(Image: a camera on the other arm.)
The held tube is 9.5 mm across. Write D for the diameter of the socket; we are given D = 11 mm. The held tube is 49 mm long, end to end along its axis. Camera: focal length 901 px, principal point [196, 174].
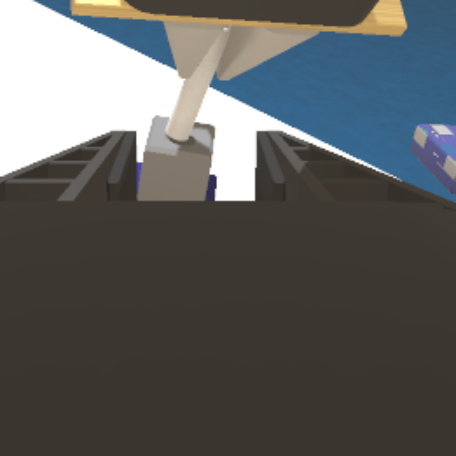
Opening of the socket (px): [182, 139]
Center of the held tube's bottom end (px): [177, 133]
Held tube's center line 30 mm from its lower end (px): [202, 67]
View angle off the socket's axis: 65°
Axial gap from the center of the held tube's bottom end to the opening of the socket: 1.1 mm
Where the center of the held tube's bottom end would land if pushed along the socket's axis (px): [176, 136]
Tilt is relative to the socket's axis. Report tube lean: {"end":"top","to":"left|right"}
{"end":"top","to":"right"}
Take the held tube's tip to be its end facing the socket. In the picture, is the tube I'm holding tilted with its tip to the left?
Yes
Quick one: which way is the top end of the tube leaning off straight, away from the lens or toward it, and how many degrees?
Toward the lens, 6°
